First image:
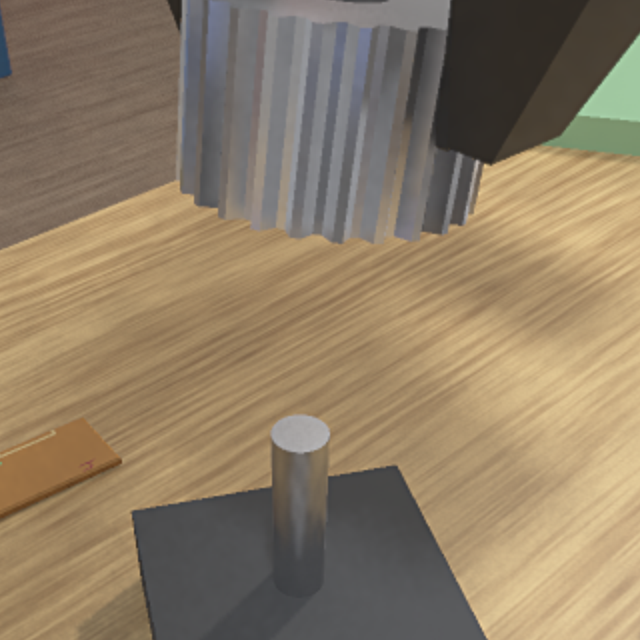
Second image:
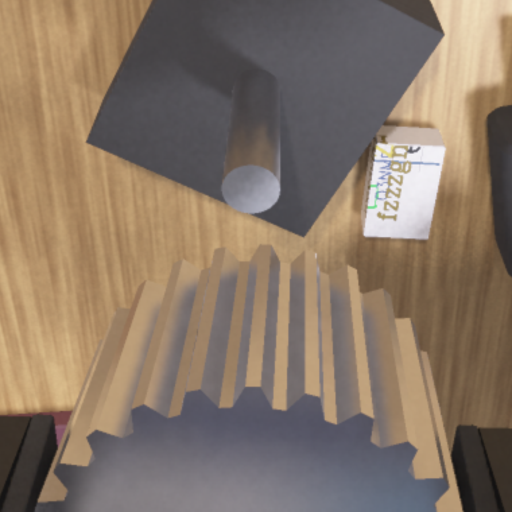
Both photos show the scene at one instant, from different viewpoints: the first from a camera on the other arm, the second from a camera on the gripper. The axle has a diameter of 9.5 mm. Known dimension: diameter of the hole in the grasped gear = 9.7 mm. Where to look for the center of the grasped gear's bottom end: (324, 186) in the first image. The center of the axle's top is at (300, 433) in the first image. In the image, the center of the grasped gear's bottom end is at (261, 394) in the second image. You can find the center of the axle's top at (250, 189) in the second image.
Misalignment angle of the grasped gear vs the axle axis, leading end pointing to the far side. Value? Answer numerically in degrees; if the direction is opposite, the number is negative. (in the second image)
+9

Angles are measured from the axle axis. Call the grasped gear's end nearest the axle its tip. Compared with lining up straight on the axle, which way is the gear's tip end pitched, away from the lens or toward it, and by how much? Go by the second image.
Away from the lens, 9°

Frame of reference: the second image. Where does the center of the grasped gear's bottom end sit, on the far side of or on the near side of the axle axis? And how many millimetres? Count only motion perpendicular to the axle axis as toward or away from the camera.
1.4 mm to the near side

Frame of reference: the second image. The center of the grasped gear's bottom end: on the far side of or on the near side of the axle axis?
near side

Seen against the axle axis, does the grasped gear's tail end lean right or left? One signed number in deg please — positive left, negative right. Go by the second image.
+2

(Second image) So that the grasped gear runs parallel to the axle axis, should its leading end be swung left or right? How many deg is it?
2° left
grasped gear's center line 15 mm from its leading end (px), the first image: (339, 68)
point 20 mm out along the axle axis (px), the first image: (301, 330)
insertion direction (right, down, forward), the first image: [0.03, 0.76, 0.65]
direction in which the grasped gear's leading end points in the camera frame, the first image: [-0.08, 0.83, 0.55]
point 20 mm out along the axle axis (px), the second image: (246, 270)
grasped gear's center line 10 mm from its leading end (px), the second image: (257, 458)
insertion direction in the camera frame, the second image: [-0.01, -0.48, 0.88]
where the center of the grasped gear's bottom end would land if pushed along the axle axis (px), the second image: (267, 183)
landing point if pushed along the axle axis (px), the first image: (318, 437)

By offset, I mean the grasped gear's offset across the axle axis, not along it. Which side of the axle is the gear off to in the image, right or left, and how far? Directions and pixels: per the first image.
Right, 2.9 mm
